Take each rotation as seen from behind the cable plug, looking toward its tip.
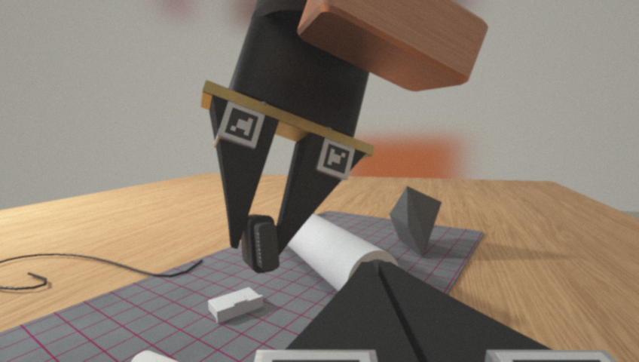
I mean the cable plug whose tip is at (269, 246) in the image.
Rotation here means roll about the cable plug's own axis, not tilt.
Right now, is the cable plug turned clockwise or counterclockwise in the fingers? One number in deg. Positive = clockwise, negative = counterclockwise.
22
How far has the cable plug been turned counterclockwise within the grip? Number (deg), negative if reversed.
-22
